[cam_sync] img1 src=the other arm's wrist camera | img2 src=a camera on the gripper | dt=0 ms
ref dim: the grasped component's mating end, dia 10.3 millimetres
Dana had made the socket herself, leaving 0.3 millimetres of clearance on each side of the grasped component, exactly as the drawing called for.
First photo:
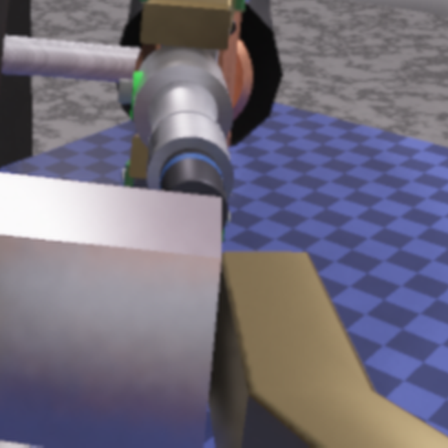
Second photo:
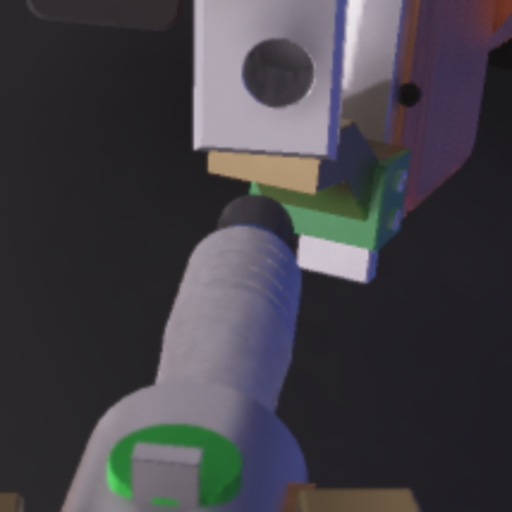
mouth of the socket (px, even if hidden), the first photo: (90, 284)
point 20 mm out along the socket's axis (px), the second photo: (265, 122)
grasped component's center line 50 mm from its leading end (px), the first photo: (184, 125)
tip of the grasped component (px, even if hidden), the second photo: (256, 227)
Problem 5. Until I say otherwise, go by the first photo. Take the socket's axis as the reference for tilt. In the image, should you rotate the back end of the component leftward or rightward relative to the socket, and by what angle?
Rightward, 4°
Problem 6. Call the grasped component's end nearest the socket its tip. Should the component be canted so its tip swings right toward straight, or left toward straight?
Left
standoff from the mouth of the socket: 29.2 mm
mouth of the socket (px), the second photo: (278, 73)
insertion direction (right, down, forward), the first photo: [-0.14, 0.16, -0.98]
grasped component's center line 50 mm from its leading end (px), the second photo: (208, 423)
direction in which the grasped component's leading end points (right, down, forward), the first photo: [-0.07, 0.15, -0.99]
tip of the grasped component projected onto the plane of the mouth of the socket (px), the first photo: (188, 297)
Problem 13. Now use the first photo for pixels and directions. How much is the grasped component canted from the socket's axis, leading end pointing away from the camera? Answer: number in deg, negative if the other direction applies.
-1
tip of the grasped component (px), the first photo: (194, 212)
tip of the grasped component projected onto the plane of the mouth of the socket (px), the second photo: (276, 144)
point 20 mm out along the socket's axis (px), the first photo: (108, 224)
